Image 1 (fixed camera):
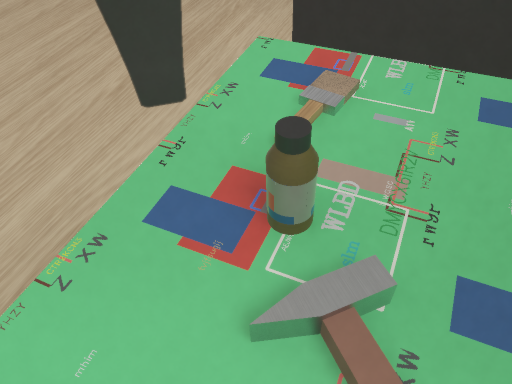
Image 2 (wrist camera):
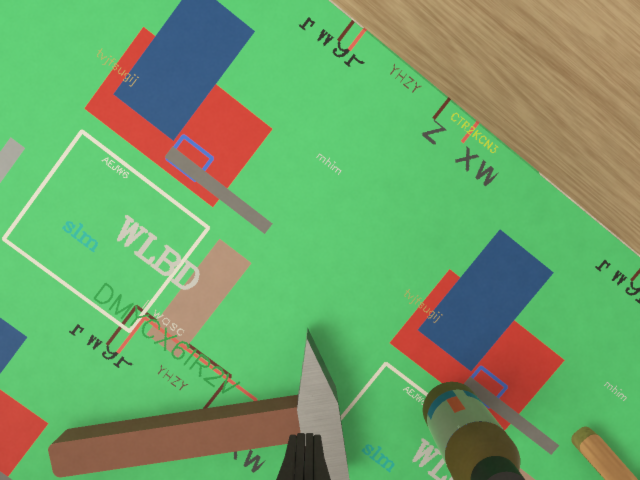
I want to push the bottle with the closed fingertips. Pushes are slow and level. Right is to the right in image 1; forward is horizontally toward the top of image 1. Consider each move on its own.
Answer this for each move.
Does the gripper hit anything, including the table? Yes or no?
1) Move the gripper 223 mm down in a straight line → Yes
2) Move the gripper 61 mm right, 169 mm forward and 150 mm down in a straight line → Yes
